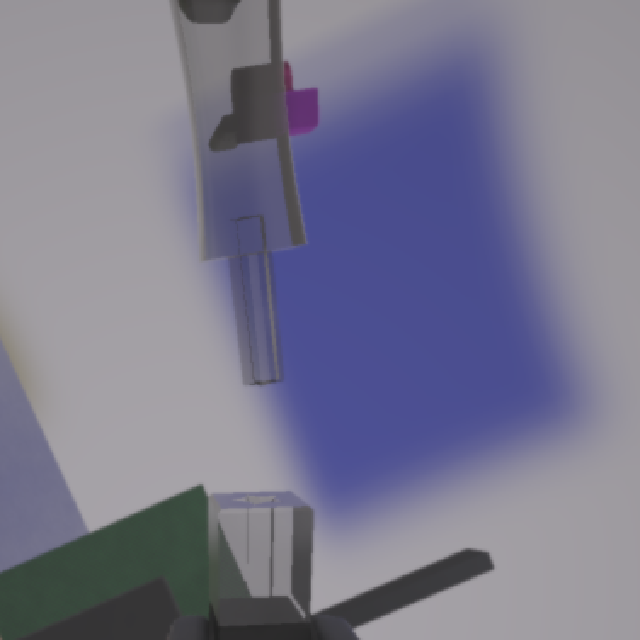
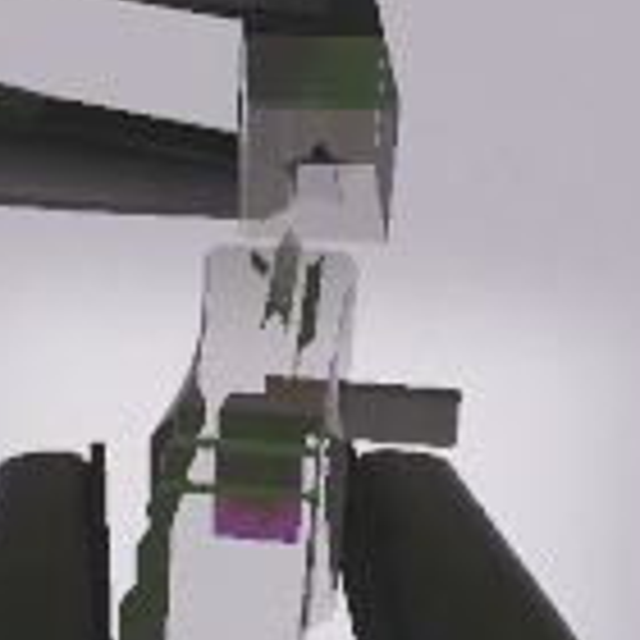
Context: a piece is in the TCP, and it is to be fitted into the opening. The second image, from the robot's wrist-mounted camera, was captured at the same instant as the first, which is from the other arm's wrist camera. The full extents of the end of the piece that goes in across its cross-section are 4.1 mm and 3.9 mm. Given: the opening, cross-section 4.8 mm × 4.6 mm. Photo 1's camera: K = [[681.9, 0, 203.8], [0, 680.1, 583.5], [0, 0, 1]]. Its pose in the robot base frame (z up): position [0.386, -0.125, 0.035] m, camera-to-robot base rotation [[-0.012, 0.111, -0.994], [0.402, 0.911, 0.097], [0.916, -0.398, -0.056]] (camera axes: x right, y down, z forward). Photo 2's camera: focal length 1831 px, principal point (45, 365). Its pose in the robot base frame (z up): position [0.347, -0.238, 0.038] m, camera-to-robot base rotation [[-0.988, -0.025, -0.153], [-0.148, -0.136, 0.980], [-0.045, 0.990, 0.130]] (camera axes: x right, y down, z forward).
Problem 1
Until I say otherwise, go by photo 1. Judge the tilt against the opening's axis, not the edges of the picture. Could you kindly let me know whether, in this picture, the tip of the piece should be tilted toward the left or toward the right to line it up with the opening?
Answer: The tip should be tilted toward the left.
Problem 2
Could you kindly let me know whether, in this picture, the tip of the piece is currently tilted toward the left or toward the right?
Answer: The tip is tilted toward the right.
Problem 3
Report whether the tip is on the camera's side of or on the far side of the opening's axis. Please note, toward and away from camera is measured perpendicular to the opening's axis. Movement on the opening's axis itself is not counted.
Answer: Camera's side
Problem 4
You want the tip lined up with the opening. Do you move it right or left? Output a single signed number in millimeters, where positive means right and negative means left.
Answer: -0.5
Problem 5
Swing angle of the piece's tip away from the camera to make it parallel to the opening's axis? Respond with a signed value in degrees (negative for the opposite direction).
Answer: -7
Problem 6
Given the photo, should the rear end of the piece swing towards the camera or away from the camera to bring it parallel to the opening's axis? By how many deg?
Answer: 7° away
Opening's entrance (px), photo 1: (258, 499)
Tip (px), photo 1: (264, 382)
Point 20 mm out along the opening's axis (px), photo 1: (260, 299)
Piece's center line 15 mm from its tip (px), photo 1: (246, 212)
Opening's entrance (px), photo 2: (319, 175)
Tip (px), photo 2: (288, 260)
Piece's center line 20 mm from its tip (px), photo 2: (266, 388)
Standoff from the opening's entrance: 12.2 mm
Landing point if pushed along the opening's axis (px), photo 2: (282, 176)
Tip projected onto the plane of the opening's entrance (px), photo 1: (263, 503)
